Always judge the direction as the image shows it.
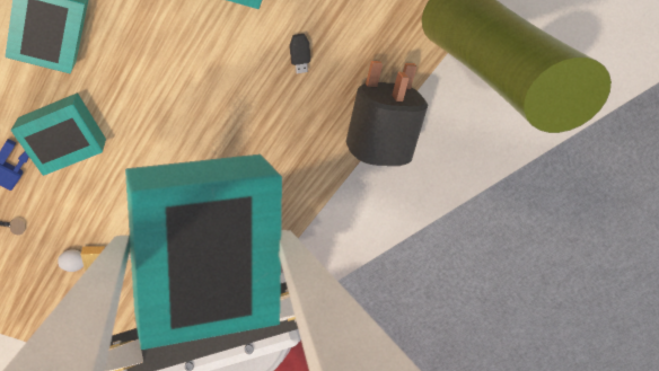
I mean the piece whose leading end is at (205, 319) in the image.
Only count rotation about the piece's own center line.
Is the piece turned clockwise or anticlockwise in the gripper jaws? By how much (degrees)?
Anticlockwise, 12°
